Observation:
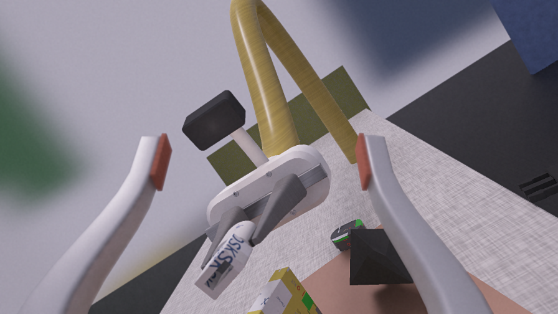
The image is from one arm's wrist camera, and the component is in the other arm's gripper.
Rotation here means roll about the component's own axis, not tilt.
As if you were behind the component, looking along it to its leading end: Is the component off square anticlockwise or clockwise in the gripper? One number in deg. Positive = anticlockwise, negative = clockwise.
-18.2
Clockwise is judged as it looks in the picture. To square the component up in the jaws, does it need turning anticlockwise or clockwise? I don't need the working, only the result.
clockwise
